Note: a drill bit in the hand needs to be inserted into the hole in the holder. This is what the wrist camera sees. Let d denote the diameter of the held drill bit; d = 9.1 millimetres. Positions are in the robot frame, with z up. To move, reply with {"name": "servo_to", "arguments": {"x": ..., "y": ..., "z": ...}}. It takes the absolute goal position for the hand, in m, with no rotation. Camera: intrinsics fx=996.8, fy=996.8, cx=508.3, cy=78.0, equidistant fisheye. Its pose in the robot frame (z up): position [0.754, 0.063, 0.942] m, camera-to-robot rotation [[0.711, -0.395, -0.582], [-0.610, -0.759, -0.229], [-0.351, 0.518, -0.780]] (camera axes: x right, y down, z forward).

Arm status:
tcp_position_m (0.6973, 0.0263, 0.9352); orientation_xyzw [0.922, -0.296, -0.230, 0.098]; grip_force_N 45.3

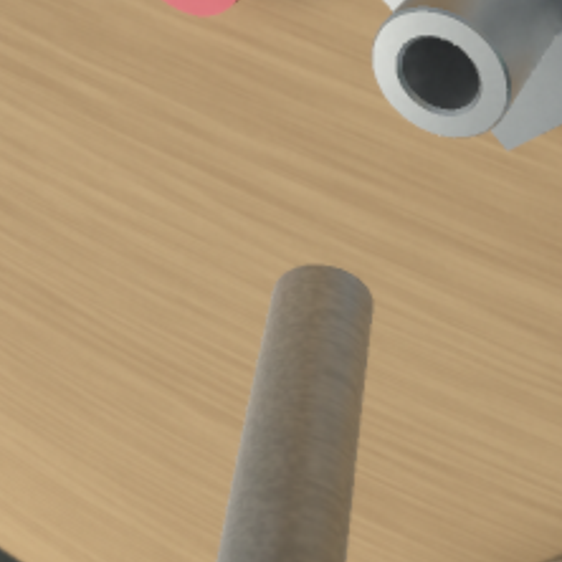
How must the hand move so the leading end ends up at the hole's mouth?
{"name": "servo_to", "arguments": {"x": 0.6980, "y": 0.0306, "z": 0.9043}}
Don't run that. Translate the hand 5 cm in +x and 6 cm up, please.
{"name": "servo_to", "arguments": {"x": 0.7473, "y": 0.0263, "z": 0.9952}}
